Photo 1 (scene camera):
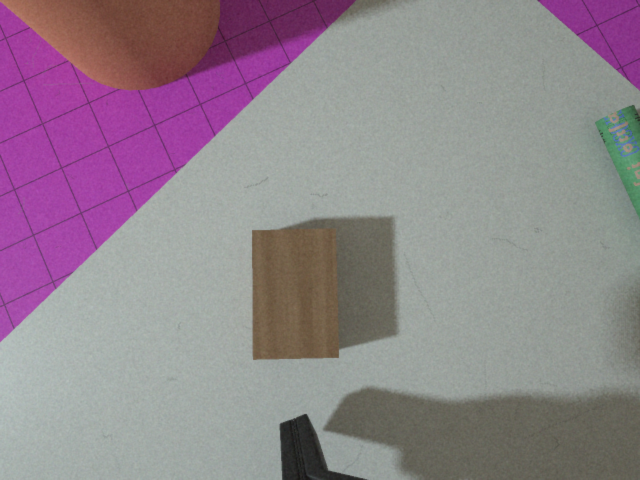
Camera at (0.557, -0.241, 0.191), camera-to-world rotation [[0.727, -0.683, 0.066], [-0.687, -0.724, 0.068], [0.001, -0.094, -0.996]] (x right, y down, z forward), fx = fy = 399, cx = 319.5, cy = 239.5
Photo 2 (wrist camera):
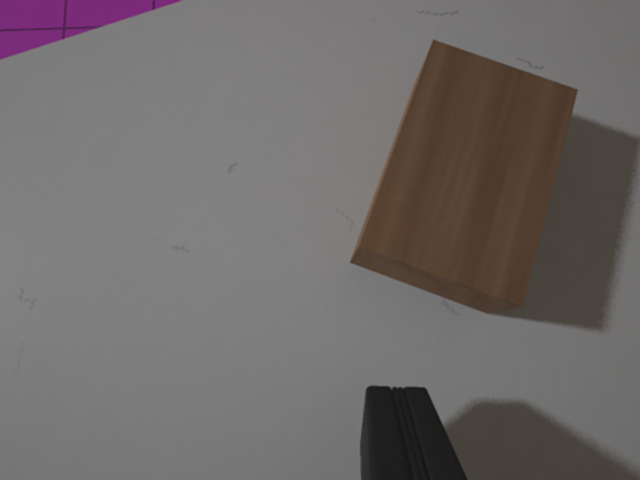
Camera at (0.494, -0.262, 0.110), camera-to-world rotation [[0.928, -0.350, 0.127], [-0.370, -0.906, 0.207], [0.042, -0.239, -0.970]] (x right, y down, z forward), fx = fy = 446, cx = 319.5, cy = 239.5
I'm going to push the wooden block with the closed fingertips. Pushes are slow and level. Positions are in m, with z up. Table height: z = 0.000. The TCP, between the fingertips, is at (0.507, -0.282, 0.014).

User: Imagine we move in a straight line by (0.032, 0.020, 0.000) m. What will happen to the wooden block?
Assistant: It slides, and turns counterclockwise by about 15° (seen from above).
